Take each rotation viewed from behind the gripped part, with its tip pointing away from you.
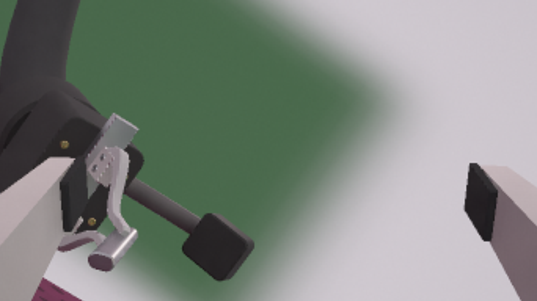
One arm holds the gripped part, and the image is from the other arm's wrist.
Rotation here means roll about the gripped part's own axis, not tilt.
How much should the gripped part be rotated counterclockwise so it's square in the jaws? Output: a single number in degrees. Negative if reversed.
21

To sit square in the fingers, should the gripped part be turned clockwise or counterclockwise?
counterclockwise
